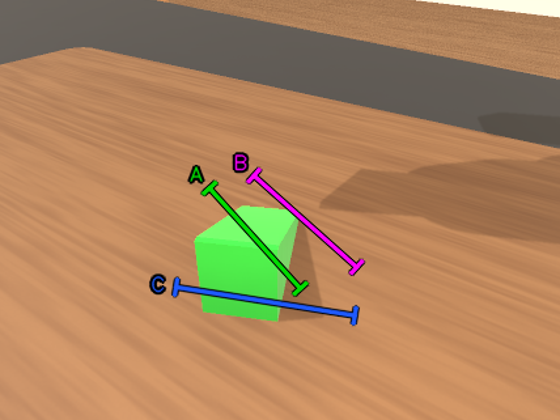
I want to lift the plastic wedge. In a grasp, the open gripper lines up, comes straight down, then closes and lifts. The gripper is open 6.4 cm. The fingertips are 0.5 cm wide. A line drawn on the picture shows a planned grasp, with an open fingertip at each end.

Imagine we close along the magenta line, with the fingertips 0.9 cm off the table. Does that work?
No.
